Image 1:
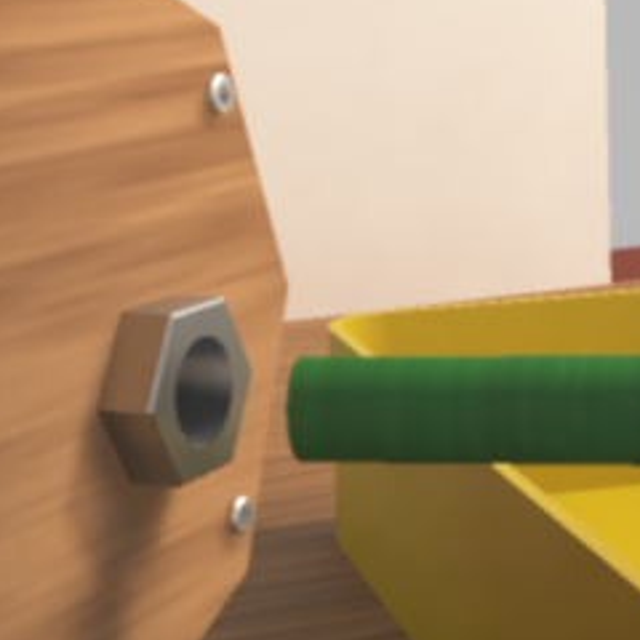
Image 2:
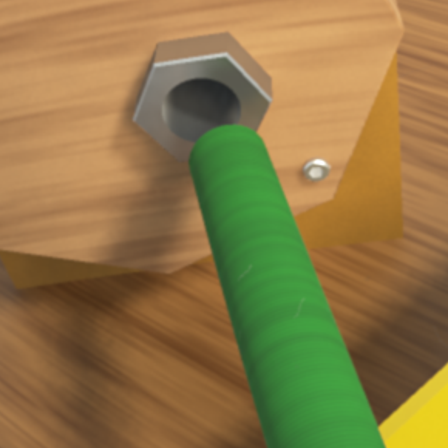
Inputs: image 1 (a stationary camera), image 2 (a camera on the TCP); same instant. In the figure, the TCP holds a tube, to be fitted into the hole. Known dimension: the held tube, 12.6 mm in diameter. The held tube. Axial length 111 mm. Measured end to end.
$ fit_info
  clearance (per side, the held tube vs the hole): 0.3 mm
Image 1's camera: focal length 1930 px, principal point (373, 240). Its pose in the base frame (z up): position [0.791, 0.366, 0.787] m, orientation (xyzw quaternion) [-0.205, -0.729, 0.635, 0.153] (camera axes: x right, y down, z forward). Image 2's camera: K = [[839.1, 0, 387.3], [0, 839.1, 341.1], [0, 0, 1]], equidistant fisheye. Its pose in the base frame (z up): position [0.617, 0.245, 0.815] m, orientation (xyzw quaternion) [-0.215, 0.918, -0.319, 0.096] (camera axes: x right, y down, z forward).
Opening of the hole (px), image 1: (204, 391)
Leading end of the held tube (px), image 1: (301, 409)
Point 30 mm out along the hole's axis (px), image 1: (433, 408)
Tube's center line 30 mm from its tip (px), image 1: (551, 410)
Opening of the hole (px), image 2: (201, 111)
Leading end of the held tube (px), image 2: (227, 158)
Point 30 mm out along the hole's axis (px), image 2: (193, 233)
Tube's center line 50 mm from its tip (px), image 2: (309, 400)
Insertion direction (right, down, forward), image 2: [-0.12, -0.77, 0.63]
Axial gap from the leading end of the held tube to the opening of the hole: 10.8 mm
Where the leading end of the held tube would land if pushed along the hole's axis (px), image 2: (229, 119)
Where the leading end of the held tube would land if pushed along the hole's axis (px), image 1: (223, 403)
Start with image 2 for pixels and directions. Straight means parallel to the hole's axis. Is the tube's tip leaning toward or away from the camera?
It's leaning away from the camera.
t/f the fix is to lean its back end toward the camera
false
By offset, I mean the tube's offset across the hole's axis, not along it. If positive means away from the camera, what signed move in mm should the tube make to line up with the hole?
-1.4 mm
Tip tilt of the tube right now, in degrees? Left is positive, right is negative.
+11°
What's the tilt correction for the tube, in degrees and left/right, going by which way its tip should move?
11° right
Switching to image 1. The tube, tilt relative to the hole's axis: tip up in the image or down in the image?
Down
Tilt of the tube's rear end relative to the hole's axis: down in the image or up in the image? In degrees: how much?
Up, 4°
